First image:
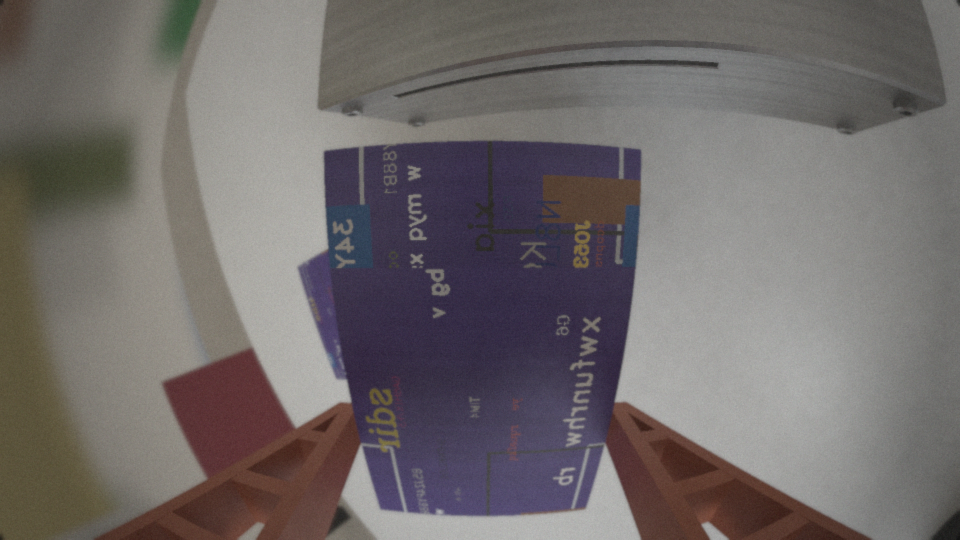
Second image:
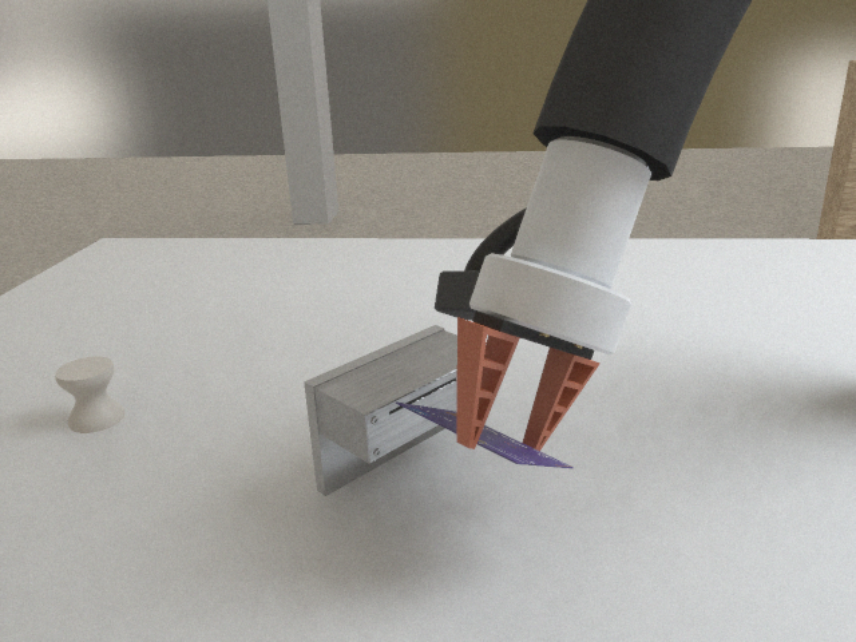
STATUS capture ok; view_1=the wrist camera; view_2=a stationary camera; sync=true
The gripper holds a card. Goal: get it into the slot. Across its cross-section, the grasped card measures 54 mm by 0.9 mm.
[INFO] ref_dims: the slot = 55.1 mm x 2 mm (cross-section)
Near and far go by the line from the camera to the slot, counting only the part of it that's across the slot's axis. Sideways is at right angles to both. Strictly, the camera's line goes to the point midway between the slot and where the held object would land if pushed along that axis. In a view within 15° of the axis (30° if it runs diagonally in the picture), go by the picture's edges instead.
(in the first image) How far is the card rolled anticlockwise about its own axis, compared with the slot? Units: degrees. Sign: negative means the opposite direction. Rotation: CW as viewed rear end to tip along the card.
-30
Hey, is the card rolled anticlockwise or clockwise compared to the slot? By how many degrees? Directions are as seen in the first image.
clockwise, 30 deg
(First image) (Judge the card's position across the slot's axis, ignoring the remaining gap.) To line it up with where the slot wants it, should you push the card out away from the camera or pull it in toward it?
Pull in
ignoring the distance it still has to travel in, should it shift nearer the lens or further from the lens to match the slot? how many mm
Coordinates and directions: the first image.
nearer the lens, 3.9 mm
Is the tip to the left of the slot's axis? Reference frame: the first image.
yes
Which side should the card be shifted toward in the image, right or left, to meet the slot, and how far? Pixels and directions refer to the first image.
Right, 7.4 mm
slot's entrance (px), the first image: (529, 70)
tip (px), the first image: (482, 140)
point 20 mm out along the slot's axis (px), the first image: (530, 199)
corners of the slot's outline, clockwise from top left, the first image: (391, 96), (717, 63), (715, 68), (399, 98)
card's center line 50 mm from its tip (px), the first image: (483, 412)
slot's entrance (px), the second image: (424, 395)
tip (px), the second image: (426, 407)
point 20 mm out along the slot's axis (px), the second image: (448, 406)
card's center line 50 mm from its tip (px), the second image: (492, 439)
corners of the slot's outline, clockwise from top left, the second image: (389, 411), (455, 377), (455, 380), (390, 414)
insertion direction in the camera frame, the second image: [-0.69, -0.27, 0.67]
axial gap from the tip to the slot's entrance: 10.7 mm
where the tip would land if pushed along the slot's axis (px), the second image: (414, 401)
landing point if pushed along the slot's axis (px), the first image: (482, 78)
